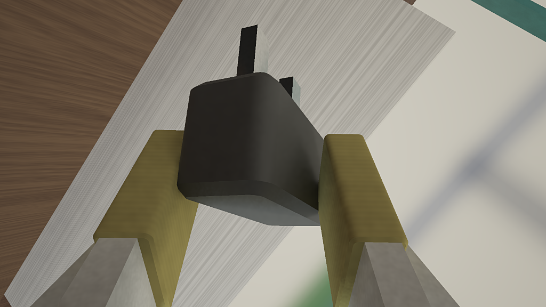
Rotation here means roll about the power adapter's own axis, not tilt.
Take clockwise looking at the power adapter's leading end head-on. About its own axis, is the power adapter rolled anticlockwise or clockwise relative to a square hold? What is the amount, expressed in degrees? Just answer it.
Clockwise, 25°
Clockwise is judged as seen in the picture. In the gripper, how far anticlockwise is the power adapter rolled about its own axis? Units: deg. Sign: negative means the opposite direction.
25
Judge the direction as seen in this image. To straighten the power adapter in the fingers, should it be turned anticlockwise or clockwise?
Clockwise
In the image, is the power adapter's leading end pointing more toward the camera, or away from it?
Away
